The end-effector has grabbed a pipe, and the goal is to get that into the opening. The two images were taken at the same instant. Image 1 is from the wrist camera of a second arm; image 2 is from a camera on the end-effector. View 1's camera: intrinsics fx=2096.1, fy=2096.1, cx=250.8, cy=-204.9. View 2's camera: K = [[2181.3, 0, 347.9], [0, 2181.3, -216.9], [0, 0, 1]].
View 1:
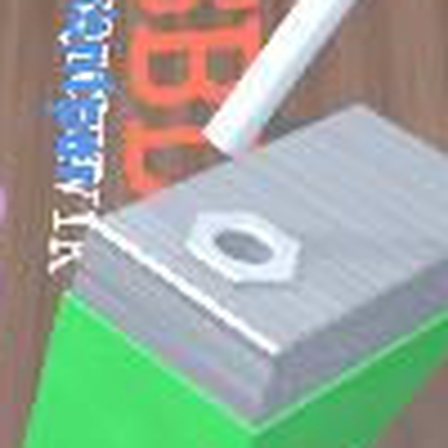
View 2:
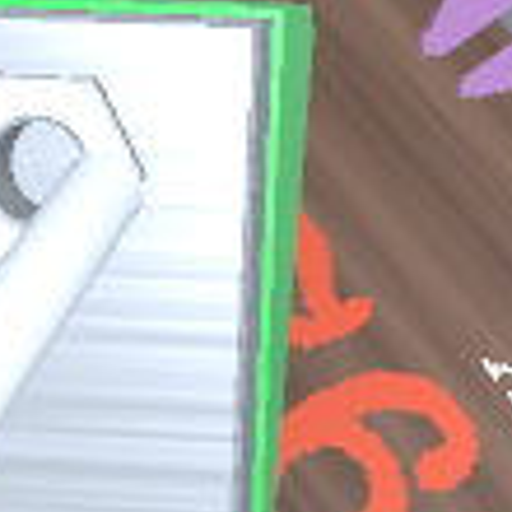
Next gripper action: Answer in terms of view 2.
Tilt the pipe's back end 10 degrees right and 23 degrees up in the image, pivoting on its tip. Move the pipe 8 mm left. Then push it straight in.
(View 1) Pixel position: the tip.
[222, 144]
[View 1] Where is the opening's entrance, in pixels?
[245, 243]
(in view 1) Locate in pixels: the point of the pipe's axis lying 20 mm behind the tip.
[300, 36]
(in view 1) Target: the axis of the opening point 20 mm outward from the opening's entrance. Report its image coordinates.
[277, 129]
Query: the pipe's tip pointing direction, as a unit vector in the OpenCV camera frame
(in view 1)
[-0.58, 0.81, 0.09]
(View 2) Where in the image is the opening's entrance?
[33, 172]
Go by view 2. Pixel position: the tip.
[103, 188]
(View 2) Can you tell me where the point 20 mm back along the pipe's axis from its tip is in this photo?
[11, 321]
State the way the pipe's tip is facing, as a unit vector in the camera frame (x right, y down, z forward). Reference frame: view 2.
[0.23, -0.31, 0.92]
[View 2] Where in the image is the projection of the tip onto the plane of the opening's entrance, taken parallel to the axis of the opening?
[129, 174]
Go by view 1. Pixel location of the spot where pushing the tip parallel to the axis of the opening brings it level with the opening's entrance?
[202, 215]
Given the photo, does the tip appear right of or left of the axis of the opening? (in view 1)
left
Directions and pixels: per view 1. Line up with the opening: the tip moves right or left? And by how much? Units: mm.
right, 7 mm
